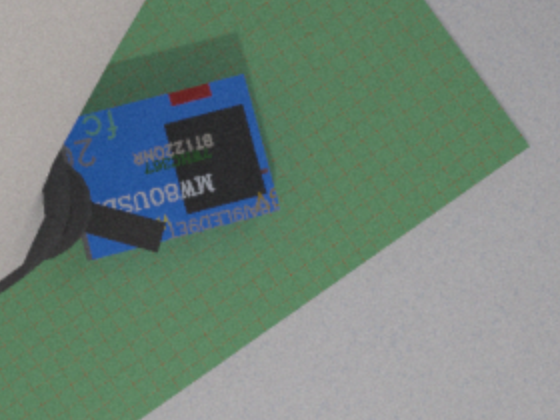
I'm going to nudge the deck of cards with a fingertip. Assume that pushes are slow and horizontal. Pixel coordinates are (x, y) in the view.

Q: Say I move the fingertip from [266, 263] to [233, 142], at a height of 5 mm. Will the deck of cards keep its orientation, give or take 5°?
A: No
